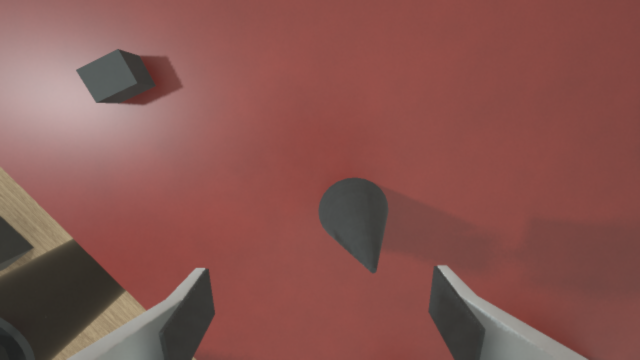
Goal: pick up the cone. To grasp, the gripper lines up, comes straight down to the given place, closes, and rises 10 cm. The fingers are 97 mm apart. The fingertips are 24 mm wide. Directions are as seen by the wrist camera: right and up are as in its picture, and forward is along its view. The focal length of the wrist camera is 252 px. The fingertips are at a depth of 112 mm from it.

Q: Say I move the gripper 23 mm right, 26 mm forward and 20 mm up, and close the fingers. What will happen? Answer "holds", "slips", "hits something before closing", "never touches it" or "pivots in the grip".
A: holds

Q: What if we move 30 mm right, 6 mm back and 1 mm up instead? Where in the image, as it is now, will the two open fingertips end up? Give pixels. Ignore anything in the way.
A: [277, 294] and [507, 291]

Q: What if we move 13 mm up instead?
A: [212, 263] and [430, 261]

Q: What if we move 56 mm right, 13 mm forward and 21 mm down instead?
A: [335, 322] and [530, 320]

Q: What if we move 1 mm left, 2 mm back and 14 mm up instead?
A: [207, 262] and [430, 260]

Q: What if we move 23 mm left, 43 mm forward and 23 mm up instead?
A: [205, 224] and [363, 222]

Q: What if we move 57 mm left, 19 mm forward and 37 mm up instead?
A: [119, 204] and [305, 202]

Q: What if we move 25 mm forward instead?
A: [232, 270] and [410, 268]
